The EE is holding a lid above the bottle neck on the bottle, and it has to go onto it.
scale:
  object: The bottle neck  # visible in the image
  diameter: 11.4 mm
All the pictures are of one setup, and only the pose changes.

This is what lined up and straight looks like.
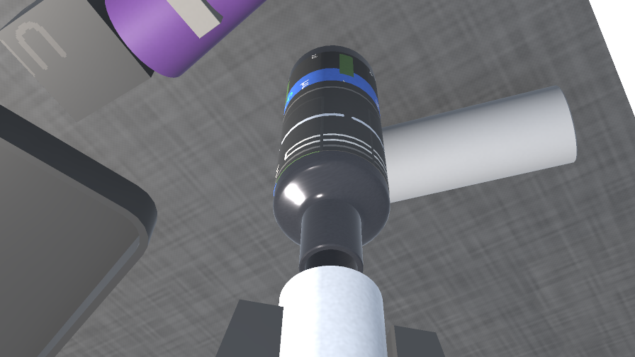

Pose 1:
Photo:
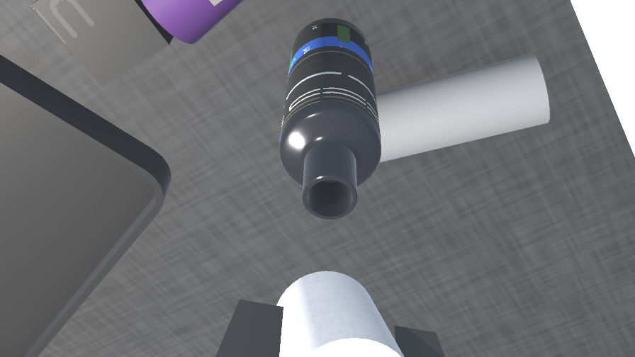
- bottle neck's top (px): (329, 198)

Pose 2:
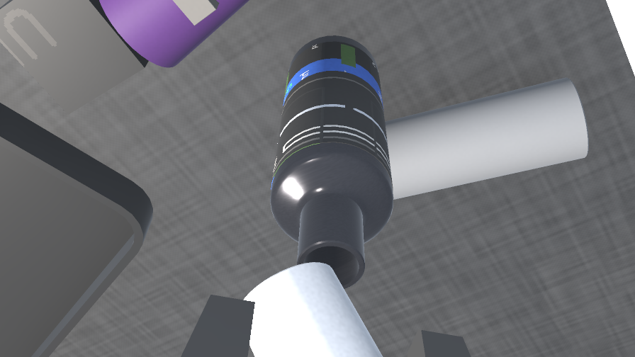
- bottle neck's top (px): (330, 267)

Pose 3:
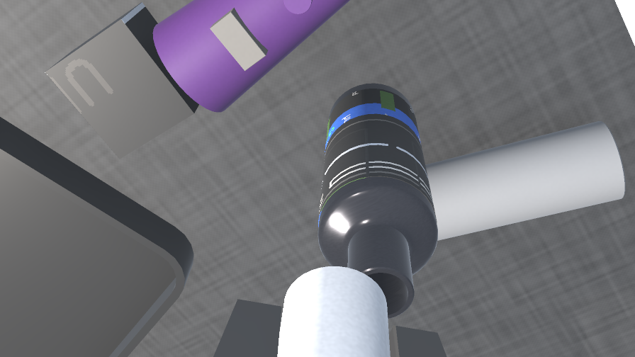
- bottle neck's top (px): (380, 294)

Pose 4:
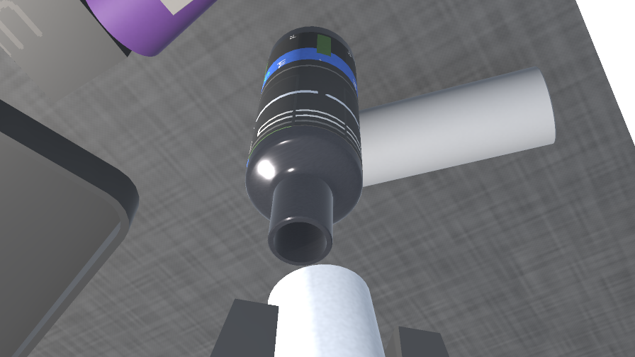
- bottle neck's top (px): (300, 242)

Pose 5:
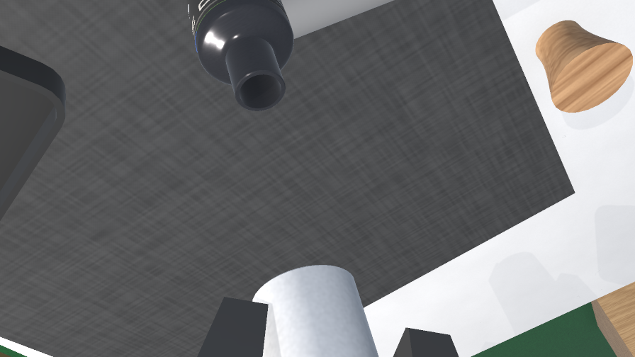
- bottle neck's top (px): (260, 91)

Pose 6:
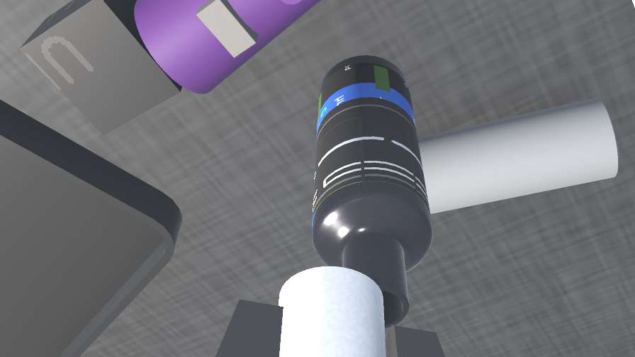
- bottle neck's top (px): (376, 308)

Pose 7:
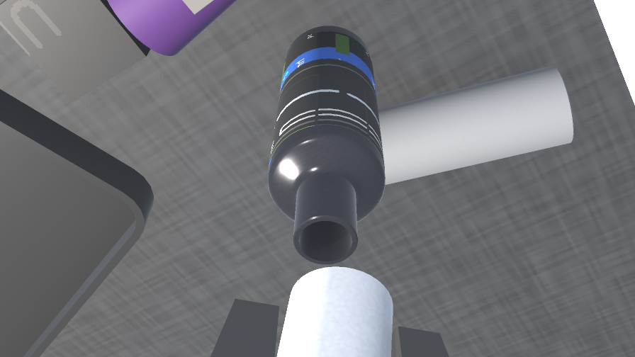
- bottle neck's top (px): (325, 241)
